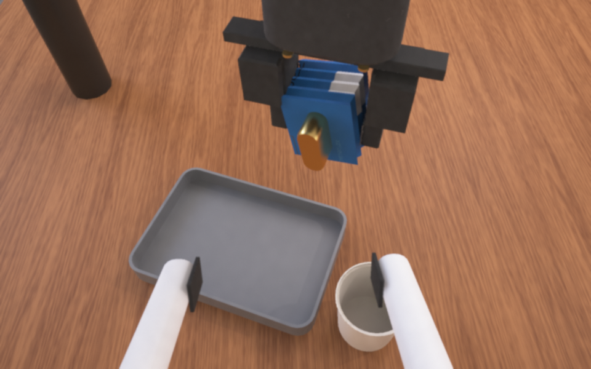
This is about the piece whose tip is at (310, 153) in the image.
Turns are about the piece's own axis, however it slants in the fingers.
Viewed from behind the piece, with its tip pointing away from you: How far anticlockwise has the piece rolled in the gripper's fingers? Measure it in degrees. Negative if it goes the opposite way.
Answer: -9.7

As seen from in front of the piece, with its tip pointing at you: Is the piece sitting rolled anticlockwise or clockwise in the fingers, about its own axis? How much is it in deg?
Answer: Anticlockwise, 9.7°

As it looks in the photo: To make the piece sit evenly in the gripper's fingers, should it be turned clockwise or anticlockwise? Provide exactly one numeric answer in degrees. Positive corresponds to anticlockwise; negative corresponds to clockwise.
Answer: -9.7

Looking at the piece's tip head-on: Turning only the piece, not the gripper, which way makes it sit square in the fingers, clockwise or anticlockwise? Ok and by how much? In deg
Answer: Clockwise, 9.7°
